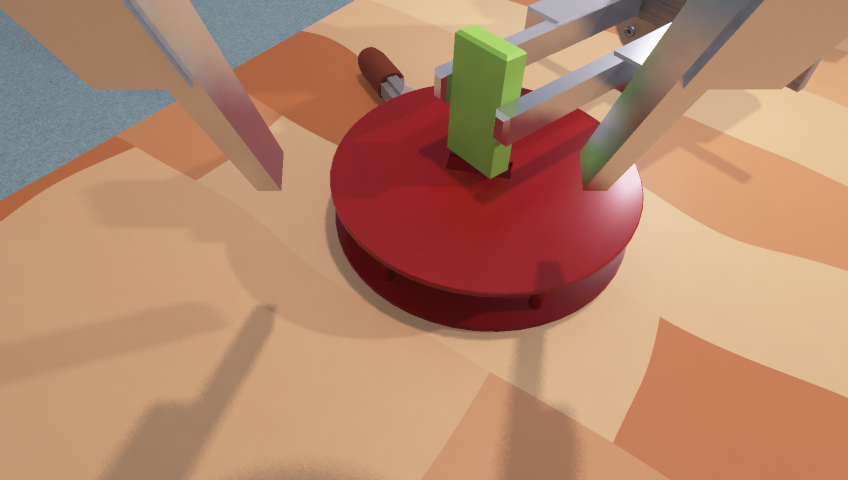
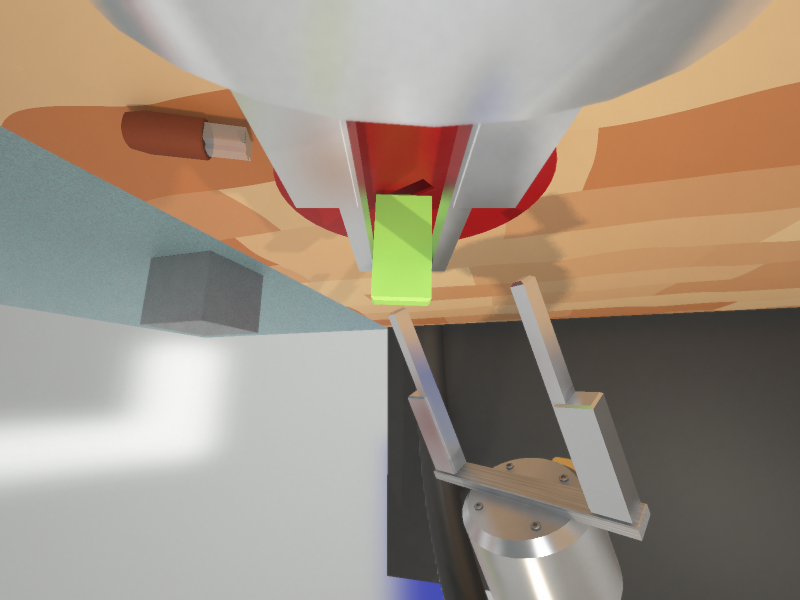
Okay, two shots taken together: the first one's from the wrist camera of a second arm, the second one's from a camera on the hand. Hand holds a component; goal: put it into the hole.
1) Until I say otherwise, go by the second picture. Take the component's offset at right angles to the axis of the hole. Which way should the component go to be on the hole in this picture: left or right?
right
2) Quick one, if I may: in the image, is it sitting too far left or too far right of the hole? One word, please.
left
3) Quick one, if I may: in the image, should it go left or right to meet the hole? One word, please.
right
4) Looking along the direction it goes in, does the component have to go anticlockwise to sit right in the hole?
Yes
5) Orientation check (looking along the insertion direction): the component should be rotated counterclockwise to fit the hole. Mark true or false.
True
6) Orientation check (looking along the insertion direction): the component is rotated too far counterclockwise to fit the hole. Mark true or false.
False
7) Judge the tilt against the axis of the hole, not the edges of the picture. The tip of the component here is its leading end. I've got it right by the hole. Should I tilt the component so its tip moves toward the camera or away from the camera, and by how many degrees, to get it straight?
Tip toward the camera, 2°
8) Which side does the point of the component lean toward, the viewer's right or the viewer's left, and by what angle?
The viewer's right, 2°
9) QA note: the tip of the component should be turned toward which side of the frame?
Left
